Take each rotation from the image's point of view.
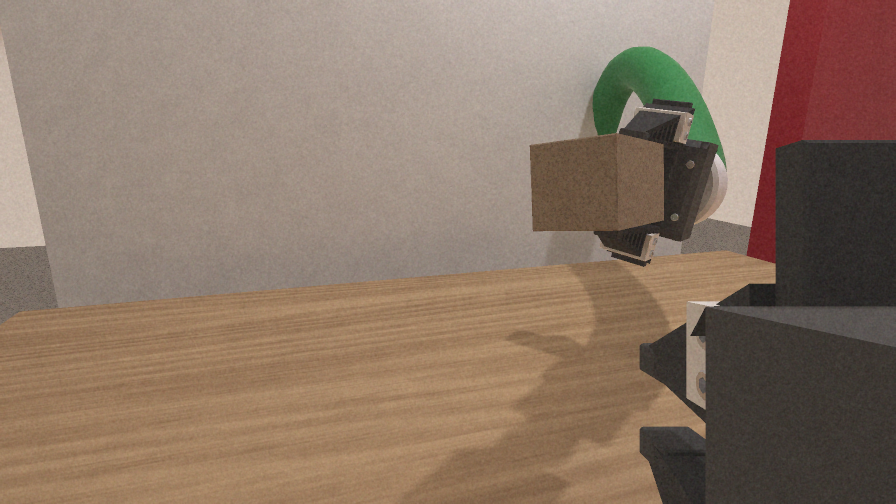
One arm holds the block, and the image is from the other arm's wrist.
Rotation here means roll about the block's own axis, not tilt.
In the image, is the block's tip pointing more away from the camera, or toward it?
Toward
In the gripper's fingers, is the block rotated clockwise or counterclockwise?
Counterclockwise
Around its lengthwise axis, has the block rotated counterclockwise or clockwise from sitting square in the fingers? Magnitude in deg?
Counterclockwise, 16 degrees
